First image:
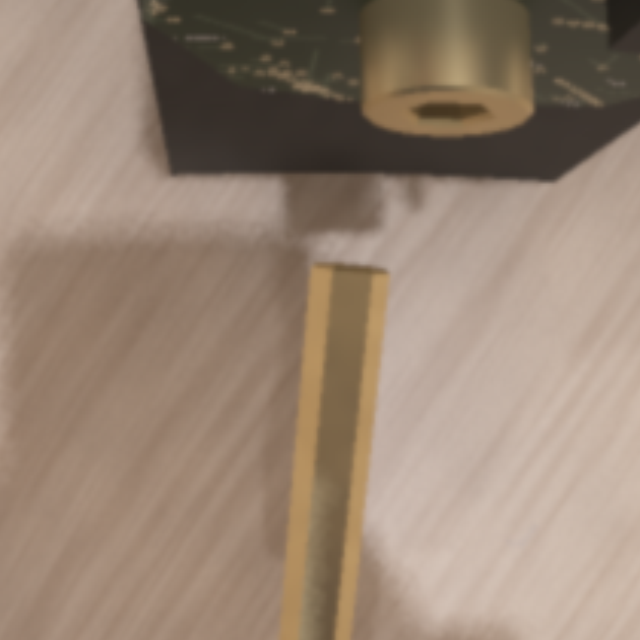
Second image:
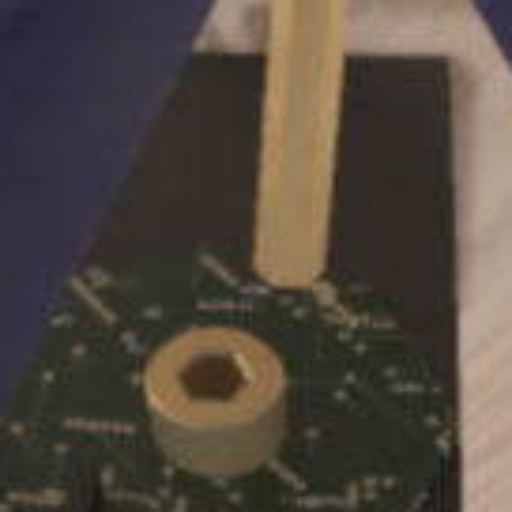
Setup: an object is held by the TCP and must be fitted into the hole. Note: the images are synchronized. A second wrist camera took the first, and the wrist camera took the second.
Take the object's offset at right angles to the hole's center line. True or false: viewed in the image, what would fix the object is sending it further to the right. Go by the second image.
False
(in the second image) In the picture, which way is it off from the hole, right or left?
right
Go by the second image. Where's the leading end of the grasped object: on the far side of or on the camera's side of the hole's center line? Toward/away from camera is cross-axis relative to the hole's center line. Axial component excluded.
Far side
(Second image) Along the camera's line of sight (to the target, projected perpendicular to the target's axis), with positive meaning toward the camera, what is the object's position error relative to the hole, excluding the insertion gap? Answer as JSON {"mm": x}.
{"mm": -2.1}
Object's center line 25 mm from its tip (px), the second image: (307, 31)
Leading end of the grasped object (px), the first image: (351, 265)
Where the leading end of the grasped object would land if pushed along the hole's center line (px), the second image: (293, 352)
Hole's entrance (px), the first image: (447, 114)
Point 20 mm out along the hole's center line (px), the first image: (453, 364)
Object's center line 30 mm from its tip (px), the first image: (317, 615)
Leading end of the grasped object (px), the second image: (288, 272)
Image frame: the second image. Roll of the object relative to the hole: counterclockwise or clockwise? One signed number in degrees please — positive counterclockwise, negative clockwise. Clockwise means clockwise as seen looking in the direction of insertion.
3
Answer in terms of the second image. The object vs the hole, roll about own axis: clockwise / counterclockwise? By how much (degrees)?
Counterclockwise, 3 deg
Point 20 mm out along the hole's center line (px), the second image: (196, 234)
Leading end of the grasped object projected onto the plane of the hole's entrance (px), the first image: (347, 122)
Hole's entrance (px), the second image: (213, 375)
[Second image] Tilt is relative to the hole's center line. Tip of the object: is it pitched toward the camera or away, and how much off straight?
Toward, 12°
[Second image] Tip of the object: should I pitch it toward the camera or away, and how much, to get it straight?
Away, 12°
